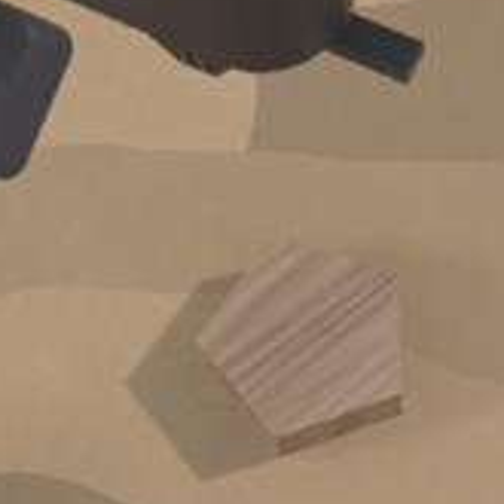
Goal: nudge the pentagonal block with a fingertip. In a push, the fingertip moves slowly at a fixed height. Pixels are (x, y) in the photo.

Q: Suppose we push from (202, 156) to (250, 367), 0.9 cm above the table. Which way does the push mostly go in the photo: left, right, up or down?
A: down

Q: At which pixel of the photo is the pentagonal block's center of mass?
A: (309, 345)

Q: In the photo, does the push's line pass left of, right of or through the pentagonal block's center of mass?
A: Left of it

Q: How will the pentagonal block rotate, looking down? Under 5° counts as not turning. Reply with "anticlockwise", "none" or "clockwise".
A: anticlockwise
